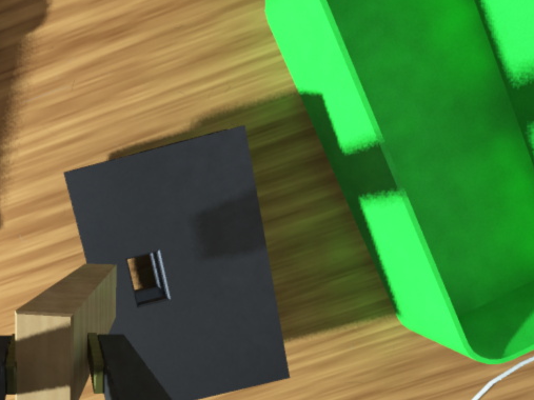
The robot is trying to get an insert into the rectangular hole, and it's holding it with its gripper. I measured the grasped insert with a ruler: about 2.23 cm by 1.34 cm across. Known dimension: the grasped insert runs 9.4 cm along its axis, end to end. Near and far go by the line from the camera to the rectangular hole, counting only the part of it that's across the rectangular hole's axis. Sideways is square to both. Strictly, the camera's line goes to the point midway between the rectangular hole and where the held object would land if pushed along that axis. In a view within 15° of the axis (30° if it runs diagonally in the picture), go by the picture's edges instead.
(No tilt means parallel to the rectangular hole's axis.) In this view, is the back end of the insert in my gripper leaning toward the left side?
Yes
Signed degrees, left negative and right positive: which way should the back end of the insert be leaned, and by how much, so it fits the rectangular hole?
+8°
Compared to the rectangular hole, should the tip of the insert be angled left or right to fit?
Left.
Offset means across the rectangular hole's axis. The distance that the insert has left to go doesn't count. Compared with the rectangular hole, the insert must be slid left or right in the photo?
Right
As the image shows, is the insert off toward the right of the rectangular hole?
No
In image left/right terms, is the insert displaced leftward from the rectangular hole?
Yes
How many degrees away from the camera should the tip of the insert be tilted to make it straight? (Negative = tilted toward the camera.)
-12°
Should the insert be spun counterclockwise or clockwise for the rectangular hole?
Counterclockwise
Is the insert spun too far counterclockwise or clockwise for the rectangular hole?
Clockwise
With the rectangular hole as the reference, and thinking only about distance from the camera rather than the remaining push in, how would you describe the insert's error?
Closer to the camera than the target
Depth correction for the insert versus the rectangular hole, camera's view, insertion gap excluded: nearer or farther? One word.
farther
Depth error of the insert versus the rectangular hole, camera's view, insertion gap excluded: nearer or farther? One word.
nearer
